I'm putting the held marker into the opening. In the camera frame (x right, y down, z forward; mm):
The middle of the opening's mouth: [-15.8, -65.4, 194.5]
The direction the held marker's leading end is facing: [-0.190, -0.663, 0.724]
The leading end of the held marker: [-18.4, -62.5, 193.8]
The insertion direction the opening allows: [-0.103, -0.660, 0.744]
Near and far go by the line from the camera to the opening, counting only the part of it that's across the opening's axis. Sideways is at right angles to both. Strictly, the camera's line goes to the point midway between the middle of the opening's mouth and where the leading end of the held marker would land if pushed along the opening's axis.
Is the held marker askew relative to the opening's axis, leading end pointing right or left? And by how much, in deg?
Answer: Left, 5 degrees
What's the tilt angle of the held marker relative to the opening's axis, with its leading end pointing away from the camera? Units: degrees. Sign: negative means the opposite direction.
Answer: -1
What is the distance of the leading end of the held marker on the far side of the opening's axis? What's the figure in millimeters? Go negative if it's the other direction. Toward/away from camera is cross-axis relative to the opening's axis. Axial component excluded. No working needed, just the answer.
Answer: 2
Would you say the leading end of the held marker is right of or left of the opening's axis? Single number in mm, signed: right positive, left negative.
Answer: -3
